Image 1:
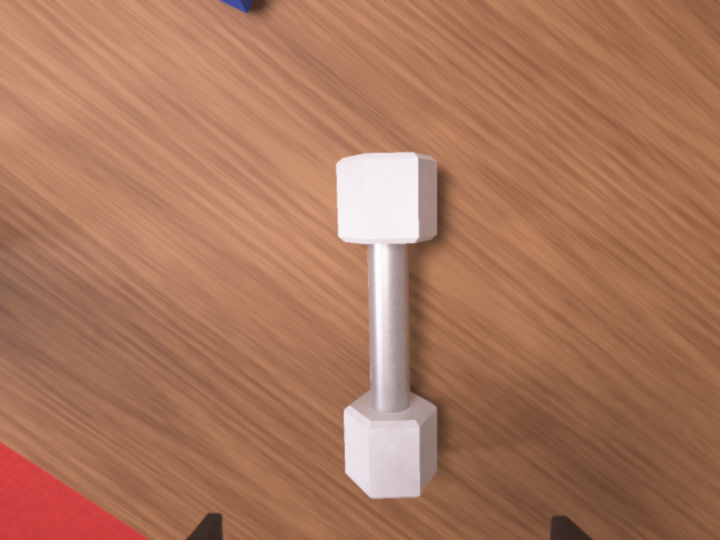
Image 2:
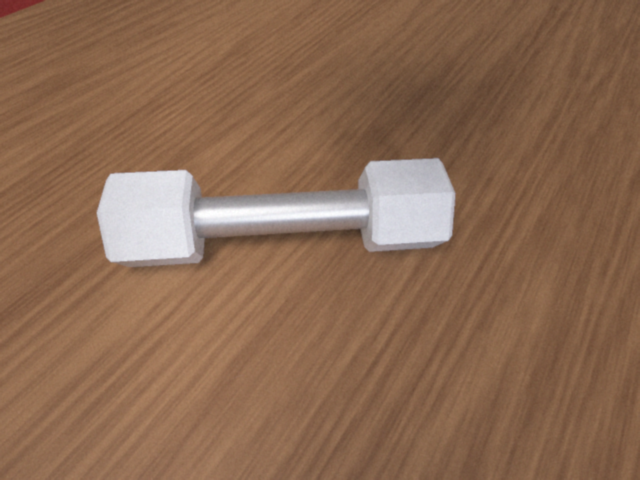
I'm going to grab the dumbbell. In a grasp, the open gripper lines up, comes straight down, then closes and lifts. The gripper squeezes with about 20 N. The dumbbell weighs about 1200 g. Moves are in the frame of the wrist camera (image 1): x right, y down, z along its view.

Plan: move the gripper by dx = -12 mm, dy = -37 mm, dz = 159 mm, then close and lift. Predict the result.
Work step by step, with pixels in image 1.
Open fingertips: [281, 320] and [422, 322]
Their height above the table: 19 mm
Way in: clear.
The fingers overlap it by 18 mm from their tips.
Width at the pads: 23 mm
Once gripped, the pads press on it head-on.
Weight: about 1200 g
Center of mass: [389, 324], 1 mm horizontally from the middle of where it's gripped
The pads can hold that.
Answer: It's held firmly, and lifts cleanly.

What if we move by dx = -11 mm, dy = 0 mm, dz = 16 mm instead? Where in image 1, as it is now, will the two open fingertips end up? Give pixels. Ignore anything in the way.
[201, 500] and [490, 502]
